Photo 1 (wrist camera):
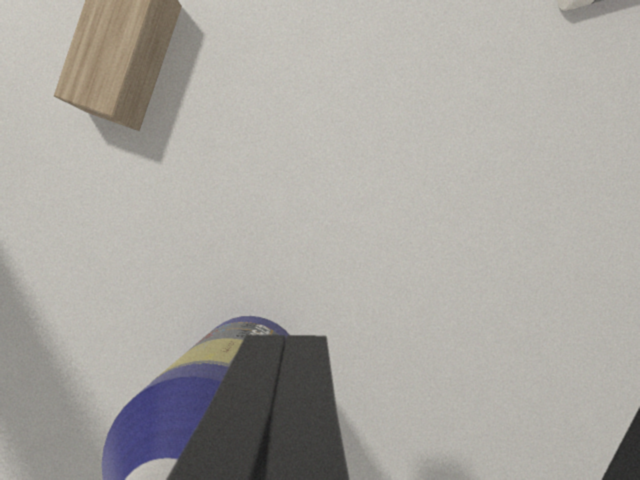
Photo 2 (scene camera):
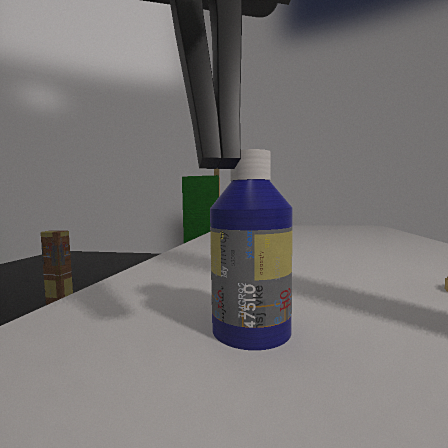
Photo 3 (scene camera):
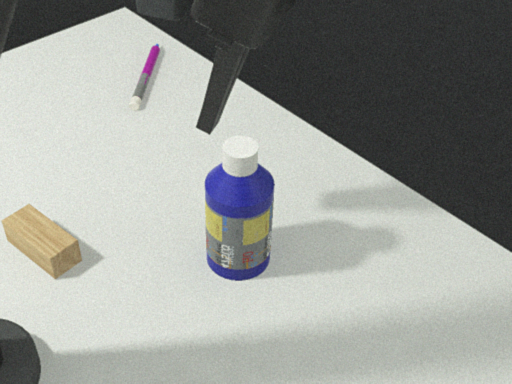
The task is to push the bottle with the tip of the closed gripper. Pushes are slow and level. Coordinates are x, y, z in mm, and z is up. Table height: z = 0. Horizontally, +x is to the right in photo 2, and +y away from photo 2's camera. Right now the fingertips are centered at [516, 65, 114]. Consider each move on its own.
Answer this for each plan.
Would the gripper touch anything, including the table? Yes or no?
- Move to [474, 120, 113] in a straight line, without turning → No
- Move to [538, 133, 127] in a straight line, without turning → Yes
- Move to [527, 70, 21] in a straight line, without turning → Yes
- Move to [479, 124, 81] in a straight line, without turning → No
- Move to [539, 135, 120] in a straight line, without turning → Yes
